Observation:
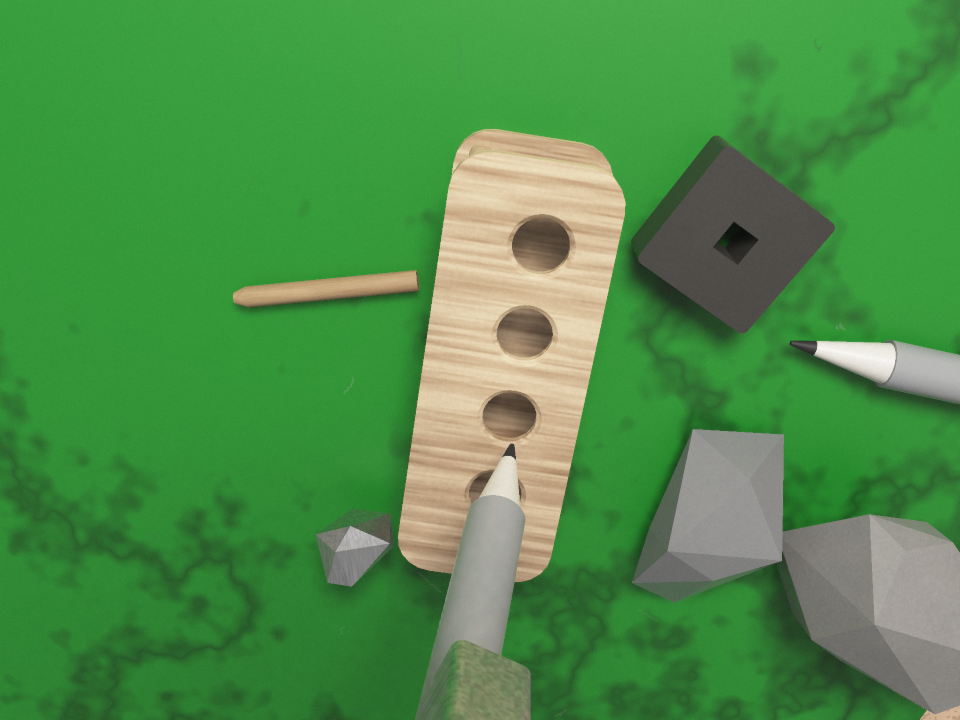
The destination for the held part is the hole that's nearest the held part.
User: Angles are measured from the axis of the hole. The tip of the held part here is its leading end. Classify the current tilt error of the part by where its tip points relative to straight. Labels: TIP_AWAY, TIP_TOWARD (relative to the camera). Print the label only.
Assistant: TIP_TOWARD
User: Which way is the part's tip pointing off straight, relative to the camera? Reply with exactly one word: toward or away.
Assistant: toward
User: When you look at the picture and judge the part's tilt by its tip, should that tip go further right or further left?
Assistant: The tip should go further left.
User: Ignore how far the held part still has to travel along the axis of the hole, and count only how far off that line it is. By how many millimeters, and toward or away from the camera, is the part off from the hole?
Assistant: 2.2 mm away from the camera.
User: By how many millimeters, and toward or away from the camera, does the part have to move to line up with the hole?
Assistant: 2.2 mm toward the camera.
